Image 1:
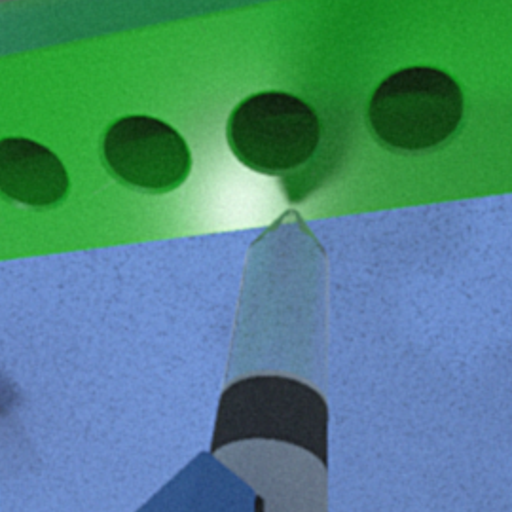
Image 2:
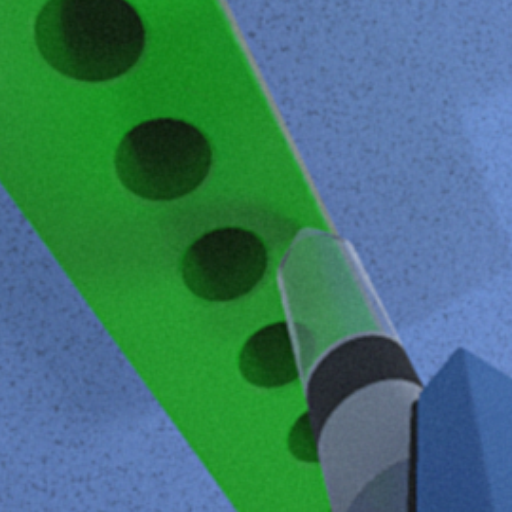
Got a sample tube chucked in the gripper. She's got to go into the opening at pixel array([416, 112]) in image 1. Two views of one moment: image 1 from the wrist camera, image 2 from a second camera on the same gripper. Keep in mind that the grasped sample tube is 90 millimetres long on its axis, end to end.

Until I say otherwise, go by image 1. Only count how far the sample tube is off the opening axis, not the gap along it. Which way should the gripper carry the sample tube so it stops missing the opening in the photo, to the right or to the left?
It should carry it to the right.
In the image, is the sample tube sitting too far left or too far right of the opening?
Left
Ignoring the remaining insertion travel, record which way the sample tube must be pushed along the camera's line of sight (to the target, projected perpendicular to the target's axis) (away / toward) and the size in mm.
Toward, 20.7 mm
